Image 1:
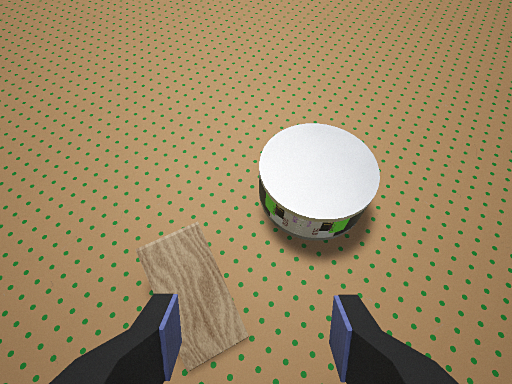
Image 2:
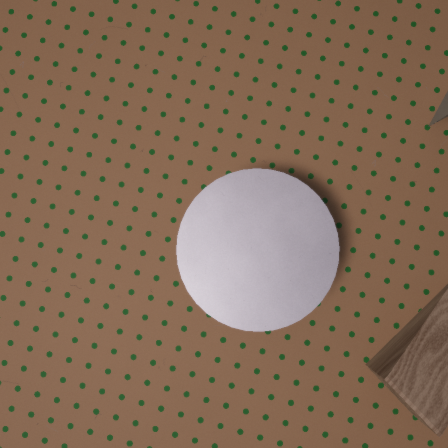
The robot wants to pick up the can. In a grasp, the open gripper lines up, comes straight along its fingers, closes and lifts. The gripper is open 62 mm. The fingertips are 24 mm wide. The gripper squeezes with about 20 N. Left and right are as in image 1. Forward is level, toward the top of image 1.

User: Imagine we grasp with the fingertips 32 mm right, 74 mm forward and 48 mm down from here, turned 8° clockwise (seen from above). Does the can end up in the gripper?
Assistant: No.
